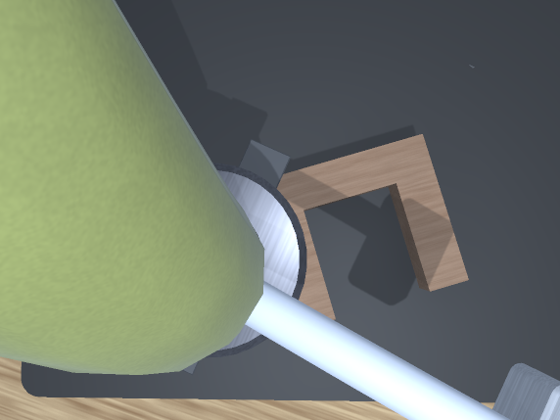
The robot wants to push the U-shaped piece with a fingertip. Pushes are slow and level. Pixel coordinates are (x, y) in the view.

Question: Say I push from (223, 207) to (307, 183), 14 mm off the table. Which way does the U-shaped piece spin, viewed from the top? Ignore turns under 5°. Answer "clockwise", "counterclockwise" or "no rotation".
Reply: clockwise

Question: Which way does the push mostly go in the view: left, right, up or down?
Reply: right
